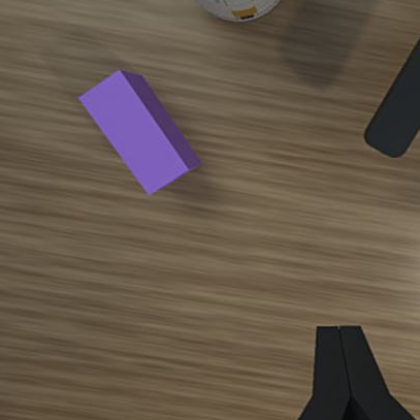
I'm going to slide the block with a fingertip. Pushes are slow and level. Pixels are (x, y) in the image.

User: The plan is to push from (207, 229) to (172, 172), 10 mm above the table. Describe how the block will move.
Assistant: It slides along with almost no turn.
